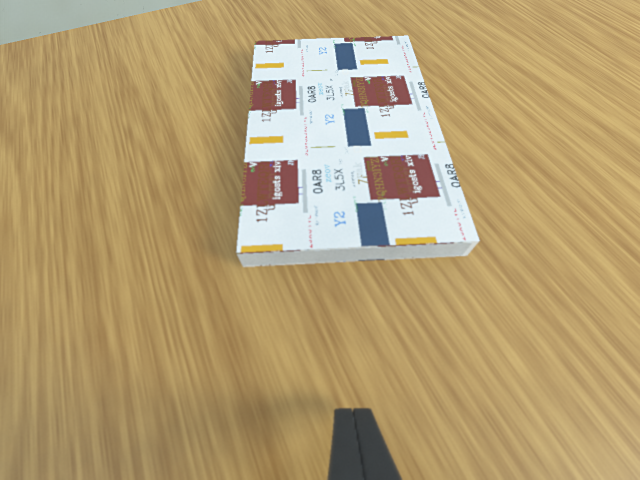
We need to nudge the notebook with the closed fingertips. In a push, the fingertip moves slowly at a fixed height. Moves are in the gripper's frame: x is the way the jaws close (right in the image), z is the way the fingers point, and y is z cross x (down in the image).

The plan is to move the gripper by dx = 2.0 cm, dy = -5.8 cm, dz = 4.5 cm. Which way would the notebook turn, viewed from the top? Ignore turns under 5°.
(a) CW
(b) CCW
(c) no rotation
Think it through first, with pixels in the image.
The push goes from (352, 413) to (392, 202).
In the image, it goes mostly up.
The center of mass is at (341, 128).
The push's line passes right of the center of mass.
Pushing up, right of the center of mass, turns it counterclockwise.
Answer: b
